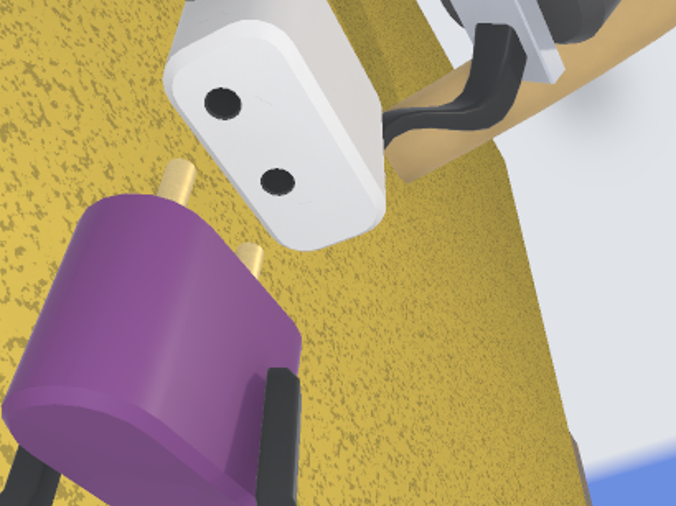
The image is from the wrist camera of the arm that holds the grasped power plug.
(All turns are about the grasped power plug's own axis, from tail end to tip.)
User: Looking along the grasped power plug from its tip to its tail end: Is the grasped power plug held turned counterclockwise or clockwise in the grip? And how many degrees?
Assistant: clockwise, 26 deg
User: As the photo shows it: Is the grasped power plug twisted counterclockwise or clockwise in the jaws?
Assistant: counterclockwise
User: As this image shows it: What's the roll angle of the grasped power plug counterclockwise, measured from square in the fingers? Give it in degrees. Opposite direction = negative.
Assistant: 26
